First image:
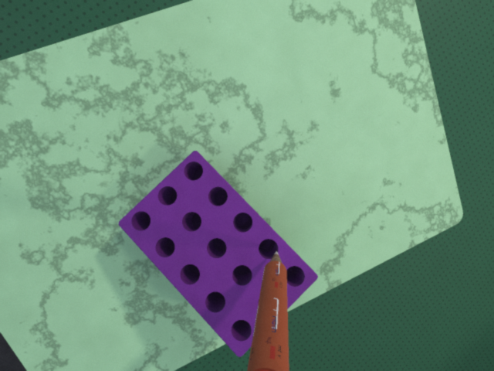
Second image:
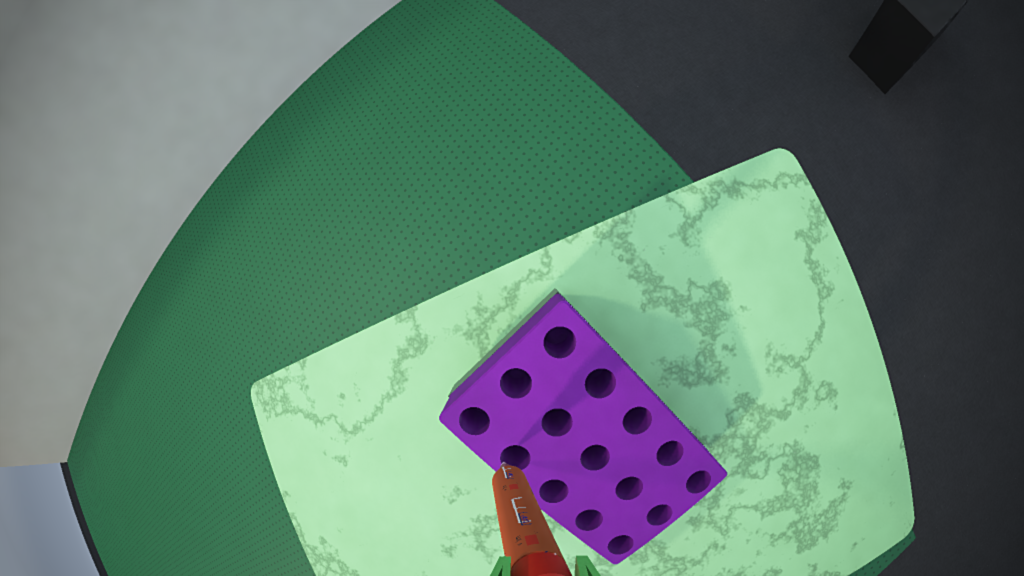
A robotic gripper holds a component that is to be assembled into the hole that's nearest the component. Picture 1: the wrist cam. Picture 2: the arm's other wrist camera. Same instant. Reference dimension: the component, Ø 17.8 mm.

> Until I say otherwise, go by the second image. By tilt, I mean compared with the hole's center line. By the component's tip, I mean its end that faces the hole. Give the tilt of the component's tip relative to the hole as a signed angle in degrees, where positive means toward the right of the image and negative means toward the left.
-6.3°

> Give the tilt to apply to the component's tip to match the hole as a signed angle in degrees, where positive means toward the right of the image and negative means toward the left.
+6.3°

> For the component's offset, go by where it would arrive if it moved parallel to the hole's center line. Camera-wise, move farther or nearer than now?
Farther

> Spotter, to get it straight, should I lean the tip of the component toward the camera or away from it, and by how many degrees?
Toward the camera, 14.3°

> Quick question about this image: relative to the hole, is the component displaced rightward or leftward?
It's displaced leftward.
